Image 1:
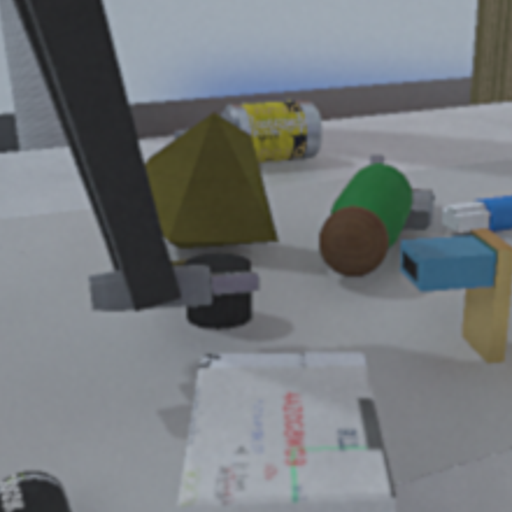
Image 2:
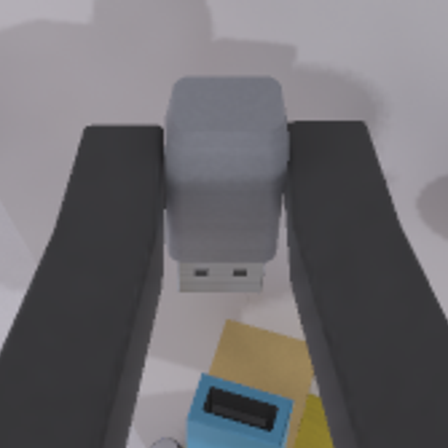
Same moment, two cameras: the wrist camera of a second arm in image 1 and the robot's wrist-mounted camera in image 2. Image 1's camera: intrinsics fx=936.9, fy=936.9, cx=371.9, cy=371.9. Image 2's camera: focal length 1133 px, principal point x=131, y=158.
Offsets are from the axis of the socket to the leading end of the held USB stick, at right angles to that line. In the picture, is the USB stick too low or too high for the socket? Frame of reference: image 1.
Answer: It's too low in the picture.

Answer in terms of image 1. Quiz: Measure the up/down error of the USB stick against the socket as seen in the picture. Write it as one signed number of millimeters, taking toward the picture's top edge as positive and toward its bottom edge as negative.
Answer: -1 mm

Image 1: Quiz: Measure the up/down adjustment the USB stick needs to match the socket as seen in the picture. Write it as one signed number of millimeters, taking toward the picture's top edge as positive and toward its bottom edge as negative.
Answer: +1 mm

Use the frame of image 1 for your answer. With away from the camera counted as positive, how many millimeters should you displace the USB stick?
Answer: 5 mm

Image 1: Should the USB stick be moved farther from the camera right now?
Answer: Yes
